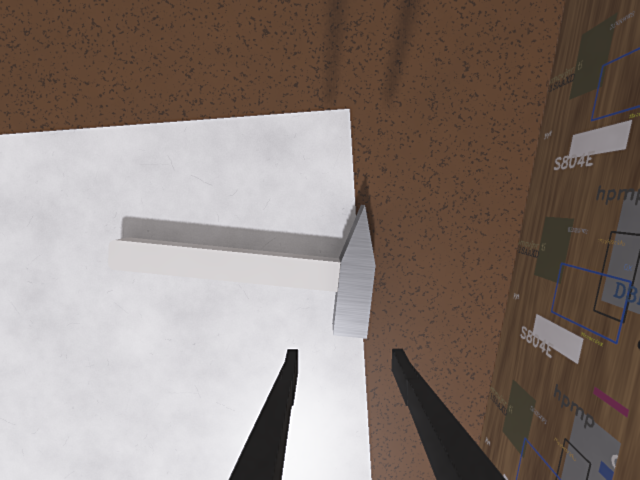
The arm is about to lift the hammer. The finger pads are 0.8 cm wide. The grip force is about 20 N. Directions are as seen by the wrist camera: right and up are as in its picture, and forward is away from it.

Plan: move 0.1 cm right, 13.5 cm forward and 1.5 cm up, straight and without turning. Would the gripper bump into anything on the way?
No.
